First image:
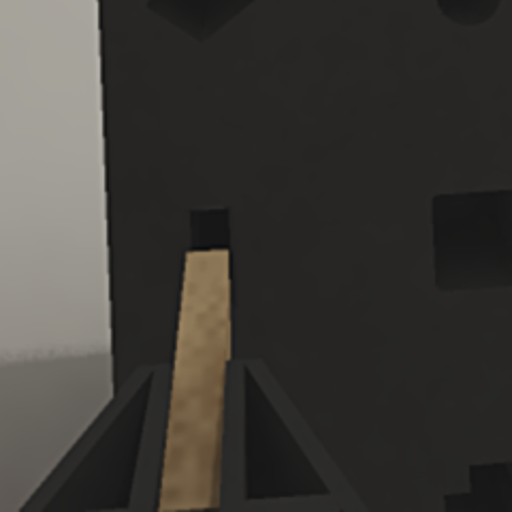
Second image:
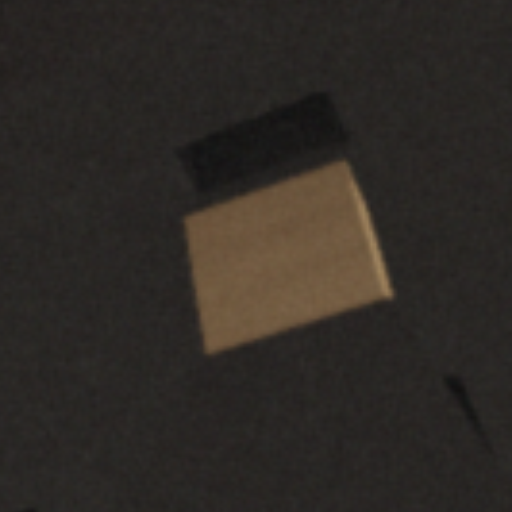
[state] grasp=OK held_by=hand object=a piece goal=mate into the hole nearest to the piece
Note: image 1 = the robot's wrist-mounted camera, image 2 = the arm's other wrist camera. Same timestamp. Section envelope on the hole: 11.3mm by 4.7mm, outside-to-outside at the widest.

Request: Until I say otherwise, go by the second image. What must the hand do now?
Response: It's lined up and straight, so guide it straight in.

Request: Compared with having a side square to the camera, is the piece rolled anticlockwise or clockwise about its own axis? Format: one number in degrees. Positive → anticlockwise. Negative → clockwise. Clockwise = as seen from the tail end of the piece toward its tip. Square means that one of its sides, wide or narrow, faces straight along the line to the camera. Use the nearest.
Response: 9
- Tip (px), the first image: [208, 302]
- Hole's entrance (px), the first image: [211, 260]
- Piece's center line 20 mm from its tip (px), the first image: [199, 469]
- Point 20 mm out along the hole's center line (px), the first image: [202, 401]
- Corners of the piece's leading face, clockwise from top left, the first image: [187, 252], [228, 250], [230, 352], [189, 354]
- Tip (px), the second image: [274, 213]
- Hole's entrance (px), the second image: [261, 148]
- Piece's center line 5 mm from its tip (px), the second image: [286, 262]
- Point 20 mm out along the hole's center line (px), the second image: [305, 350]
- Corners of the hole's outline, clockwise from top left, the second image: [172, 153], [327, 94], [350, 144], [198, 200]
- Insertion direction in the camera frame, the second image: [0.02, -0.61, 0.80]
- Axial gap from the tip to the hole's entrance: 7.0 mm
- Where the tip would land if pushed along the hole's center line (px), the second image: [260, 149]
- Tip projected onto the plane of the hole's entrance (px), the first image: [211, 260]
